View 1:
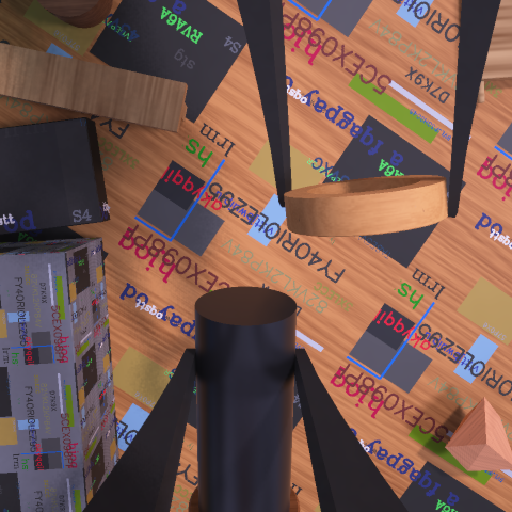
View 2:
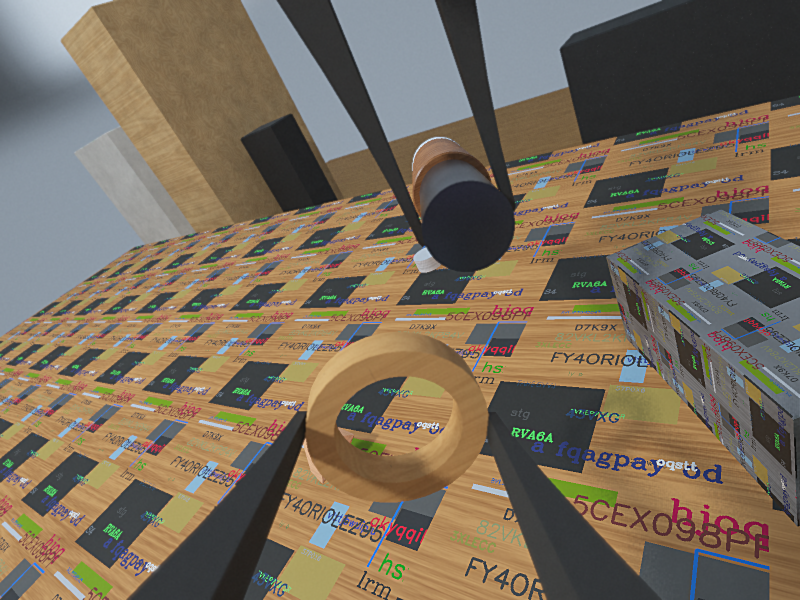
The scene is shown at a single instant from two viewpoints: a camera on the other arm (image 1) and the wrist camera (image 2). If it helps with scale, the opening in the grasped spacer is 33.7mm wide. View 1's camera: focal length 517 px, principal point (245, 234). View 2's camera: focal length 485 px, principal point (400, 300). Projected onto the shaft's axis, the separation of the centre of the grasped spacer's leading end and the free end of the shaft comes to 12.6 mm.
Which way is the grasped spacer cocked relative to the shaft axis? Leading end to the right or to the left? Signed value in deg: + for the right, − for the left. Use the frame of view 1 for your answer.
8.0
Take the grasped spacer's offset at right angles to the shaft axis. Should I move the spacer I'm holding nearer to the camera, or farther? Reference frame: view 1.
I should move it nearer.
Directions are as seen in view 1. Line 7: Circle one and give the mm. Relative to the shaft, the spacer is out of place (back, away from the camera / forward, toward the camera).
Back, away from the camera, 41.7 mm
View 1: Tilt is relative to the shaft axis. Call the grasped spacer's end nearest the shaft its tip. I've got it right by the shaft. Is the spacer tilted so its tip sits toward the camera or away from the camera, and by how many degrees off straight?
Tip toward the camera, 3.6°
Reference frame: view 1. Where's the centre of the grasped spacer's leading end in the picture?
(365, 220)
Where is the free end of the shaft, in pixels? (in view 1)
(245, 304)
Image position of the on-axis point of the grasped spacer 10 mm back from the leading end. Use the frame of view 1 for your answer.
(362, 188)
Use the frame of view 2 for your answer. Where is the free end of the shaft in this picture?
(468, 227)
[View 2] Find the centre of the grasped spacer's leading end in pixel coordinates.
(394, 407)
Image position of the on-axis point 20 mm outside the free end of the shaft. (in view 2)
(477, 247)
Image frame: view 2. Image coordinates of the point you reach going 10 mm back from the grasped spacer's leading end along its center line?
(398, 430)
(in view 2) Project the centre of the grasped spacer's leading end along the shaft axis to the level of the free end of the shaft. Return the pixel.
(395, 384)
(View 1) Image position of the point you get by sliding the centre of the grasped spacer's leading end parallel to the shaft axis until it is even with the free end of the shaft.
(362, 259)
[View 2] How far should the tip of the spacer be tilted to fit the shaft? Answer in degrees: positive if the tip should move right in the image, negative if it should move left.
+8.5°
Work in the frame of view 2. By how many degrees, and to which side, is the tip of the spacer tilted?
8.5° to the left
